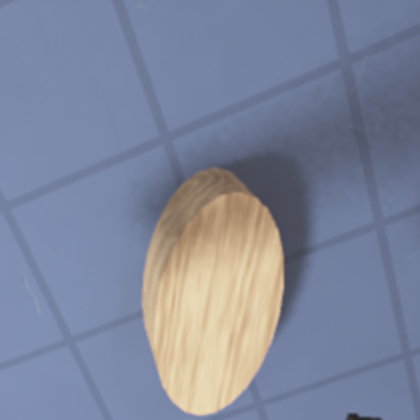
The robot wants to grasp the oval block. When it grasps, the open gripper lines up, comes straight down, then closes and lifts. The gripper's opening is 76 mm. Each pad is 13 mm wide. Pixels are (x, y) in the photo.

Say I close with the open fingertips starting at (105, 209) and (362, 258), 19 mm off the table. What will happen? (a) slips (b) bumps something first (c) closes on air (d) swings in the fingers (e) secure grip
e
